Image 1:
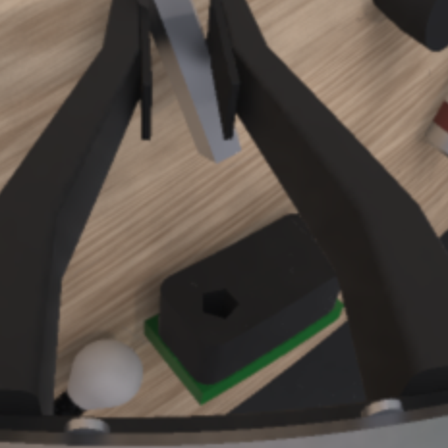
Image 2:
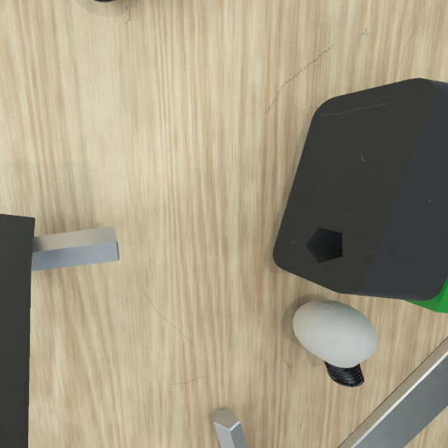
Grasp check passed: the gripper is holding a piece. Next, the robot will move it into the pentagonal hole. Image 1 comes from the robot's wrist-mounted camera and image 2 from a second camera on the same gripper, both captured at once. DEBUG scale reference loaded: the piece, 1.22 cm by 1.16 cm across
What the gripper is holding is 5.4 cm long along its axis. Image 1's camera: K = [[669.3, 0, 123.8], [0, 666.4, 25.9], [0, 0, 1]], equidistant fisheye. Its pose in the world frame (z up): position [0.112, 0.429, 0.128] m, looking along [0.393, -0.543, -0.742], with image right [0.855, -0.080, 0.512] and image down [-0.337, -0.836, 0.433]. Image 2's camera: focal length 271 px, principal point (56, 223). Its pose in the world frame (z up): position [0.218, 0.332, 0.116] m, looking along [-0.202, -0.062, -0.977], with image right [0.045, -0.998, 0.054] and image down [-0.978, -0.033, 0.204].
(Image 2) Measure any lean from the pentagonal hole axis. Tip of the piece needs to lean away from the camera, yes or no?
Yes
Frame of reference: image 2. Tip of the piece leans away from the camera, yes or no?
No
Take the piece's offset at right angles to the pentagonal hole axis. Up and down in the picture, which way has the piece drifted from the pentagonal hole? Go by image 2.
Down
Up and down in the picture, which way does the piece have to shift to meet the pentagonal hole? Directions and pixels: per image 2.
Up
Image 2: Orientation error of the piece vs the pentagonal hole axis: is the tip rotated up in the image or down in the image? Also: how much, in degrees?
Up, 14°
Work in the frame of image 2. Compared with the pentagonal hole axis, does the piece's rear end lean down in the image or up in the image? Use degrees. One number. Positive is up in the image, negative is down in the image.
-14
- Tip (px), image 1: (221, 148)
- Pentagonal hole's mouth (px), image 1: (219, 303)
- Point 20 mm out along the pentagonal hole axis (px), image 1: (224, 269)
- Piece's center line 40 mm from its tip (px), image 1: (178, 28)
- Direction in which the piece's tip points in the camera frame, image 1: [0.34, 0.81, 0.49]
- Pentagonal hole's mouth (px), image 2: (324, 245)
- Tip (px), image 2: (116, 243)
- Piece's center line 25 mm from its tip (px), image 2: (47, 252)
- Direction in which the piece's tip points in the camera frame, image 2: [0.98, -0.14, -0.14]
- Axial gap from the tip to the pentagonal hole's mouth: 78.3 mm
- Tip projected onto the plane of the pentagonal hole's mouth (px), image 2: (319, 265)
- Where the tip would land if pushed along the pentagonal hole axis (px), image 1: (202, 314)
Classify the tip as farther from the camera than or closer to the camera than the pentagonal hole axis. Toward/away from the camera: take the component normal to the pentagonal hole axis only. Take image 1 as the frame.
Closer
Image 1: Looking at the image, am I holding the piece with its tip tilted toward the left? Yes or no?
No
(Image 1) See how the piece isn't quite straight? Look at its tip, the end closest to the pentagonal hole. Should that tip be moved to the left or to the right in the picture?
Left
